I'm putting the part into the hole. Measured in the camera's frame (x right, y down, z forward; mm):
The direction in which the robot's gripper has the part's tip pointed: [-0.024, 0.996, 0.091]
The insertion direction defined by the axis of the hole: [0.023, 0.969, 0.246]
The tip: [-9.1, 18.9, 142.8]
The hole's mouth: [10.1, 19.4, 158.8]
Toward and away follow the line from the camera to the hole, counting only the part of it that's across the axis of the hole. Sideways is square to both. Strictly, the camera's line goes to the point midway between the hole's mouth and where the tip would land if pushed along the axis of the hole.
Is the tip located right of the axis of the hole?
no
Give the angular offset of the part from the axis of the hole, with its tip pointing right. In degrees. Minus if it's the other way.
-3
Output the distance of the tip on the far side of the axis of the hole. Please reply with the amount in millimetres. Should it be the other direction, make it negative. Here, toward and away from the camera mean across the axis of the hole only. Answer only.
-15
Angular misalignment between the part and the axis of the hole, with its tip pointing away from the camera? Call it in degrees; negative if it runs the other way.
-9
